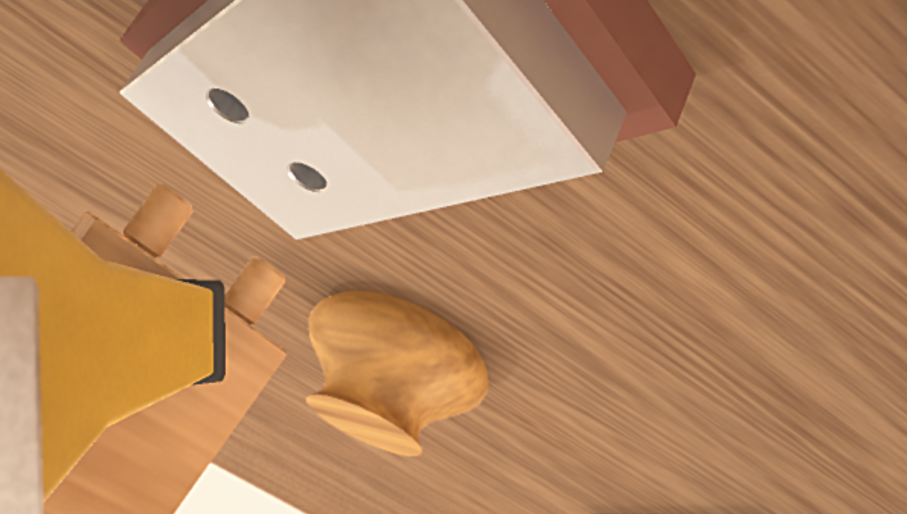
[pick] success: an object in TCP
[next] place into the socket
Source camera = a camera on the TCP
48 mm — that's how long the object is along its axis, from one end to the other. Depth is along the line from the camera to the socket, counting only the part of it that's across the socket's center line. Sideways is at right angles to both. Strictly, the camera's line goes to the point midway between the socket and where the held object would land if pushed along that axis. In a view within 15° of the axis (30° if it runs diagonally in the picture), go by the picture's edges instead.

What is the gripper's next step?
Tilt the object's back end 5° to the right and 17° toward the viewer, pivoting on its tip. Shift the object 1 mm to the left and 7 mm away from the viewer. Then push it straight in.

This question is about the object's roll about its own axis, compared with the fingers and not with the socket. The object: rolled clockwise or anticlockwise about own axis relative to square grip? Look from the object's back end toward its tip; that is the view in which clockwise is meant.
anticlockwise

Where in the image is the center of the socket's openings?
(268, 143)

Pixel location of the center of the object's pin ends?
(225, 231)

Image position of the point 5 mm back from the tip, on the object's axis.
(205, 259)

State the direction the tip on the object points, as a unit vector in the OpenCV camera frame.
[0.58, -0.82, 0.05]

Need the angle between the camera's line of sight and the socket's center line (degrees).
61

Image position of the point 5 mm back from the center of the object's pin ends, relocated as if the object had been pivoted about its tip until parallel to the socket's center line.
(209, 259)

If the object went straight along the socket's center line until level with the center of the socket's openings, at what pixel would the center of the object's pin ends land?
(286, 129)
